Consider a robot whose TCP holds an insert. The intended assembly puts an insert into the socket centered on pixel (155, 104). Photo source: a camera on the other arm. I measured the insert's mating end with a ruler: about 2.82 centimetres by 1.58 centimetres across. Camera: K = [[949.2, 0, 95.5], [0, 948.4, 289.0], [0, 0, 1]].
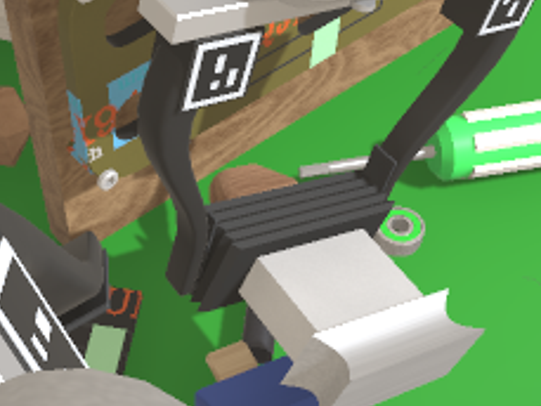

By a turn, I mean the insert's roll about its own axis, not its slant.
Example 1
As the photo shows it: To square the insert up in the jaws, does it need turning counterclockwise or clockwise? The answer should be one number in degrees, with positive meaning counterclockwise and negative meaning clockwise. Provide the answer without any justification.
5.8
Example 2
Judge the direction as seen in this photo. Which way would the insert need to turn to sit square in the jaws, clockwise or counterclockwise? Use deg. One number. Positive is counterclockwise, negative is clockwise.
5.8
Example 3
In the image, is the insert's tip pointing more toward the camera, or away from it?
Away
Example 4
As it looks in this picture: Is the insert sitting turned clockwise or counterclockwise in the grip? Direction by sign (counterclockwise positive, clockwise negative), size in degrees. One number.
-5.8
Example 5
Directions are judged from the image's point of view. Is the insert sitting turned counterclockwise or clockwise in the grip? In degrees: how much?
5.8° clockwise
